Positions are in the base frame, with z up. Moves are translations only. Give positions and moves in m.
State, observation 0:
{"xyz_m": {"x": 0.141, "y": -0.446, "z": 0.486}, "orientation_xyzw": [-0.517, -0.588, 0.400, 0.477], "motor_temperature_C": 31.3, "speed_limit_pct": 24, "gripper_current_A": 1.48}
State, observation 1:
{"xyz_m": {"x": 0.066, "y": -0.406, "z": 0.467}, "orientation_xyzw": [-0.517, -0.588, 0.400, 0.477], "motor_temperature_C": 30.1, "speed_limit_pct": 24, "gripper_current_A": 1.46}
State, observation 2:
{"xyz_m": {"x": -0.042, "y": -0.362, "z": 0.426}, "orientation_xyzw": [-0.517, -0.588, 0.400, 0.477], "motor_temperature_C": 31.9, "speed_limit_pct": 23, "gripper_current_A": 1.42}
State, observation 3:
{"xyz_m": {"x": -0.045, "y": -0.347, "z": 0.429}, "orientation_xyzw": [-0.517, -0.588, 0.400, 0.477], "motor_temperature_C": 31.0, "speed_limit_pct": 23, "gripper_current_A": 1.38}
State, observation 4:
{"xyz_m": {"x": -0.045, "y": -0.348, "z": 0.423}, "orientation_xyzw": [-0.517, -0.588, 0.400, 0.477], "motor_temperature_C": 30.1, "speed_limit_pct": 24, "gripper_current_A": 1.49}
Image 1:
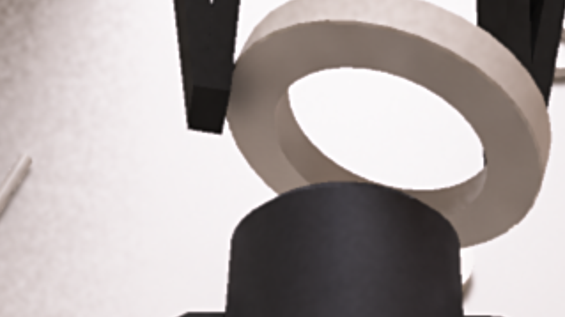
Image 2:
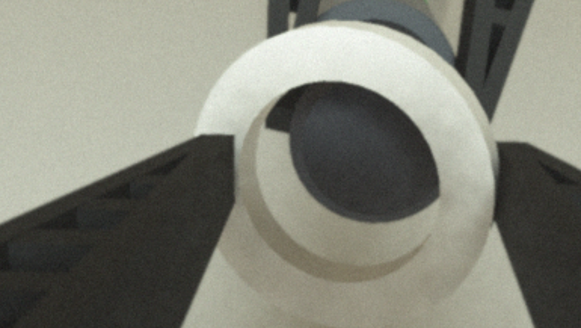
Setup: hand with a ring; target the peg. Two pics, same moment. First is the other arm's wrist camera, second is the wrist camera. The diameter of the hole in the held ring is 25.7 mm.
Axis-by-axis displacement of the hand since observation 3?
{"x": 0.000, "y": -0.001, "z": -0.006}
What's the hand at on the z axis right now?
0.423 m
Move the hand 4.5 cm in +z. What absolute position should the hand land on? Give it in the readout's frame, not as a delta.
{"x": -0.045, "y": -0.348, "z": 0.468}
